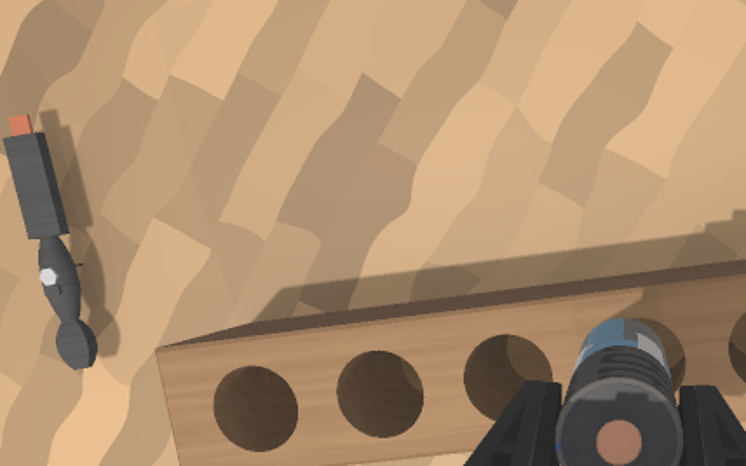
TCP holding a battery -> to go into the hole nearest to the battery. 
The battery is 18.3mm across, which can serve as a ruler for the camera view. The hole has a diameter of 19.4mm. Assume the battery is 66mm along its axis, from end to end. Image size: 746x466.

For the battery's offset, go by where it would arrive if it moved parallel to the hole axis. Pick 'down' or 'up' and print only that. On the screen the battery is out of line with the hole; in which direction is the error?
up
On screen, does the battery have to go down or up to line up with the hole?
Down
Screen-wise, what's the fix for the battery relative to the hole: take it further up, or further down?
Take it further down on the screen.
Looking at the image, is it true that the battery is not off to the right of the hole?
Yes
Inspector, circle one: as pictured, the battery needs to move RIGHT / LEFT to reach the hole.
Right
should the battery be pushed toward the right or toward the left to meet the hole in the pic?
toward the right
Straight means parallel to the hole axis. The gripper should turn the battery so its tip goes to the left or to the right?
So the tip goes to the right.
